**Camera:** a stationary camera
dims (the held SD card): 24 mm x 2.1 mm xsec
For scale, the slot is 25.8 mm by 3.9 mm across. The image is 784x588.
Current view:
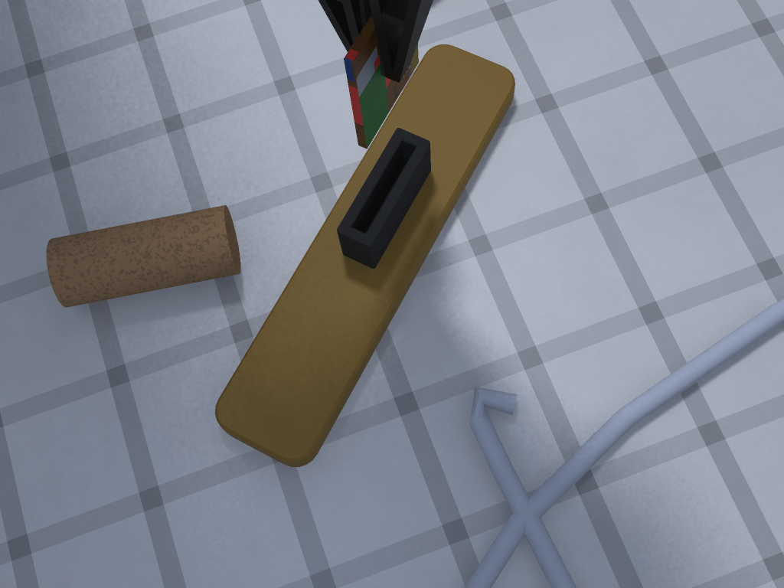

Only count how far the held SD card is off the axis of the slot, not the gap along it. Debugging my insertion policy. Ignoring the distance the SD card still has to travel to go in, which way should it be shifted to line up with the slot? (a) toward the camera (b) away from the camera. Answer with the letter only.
a
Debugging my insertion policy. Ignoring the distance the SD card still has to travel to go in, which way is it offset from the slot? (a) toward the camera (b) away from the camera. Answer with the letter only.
b
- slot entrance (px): (384, 185)
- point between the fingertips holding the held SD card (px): (381, 65)
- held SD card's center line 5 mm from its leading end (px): (387, 91)
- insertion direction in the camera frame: [0.05, 0.36, 0.93]
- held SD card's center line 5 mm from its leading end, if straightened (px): (387, 91)
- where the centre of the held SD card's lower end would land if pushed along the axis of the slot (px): (394, 160)
